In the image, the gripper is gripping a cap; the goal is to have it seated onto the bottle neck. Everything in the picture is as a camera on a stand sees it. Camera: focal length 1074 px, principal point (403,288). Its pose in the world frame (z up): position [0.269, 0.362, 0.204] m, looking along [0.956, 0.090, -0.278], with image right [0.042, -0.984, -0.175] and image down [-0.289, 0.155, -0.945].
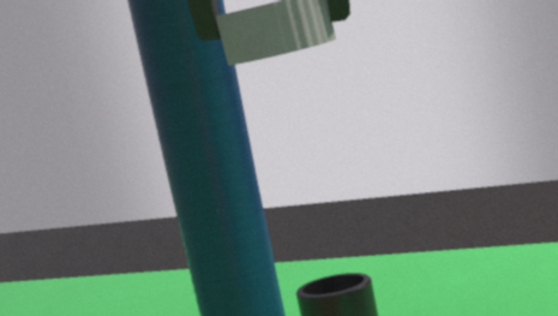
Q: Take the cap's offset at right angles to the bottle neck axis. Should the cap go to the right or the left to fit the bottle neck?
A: It should go to the right.

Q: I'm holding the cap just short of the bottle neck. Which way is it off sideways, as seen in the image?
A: Left.
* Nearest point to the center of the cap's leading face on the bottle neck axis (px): (285,51)

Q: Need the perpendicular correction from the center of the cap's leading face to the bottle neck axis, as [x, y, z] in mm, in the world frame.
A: [0.3, -0.8, 0.0]

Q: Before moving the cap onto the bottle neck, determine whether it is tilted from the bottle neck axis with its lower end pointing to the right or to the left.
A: Right

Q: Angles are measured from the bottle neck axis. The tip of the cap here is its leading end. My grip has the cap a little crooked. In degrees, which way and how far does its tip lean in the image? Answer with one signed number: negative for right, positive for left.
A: -3°

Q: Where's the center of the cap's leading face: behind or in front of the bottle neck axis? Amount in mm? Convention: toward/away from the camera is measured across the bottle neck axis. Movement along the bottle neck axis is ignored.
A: 0.2 mm in front

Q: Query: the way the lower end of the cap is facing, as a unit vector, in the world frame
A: [0.00, -0.05, -1.00]

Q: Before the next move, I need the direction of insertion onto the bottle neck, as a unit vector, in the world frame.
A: [0.00, 0.00, -1.00]

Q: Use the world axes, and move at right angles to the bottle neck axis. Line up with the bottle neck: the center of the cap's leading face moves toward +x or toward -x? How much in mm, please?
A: 0.3 mm +x
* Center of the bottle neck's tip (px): (333,284)
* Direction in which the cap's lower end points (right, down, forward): [0.22, 0.93, 0.28]
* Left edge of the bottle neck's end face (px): (295,292)
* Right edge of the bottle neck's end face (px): (371,276)
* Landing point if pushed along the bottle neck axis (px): (330,285)
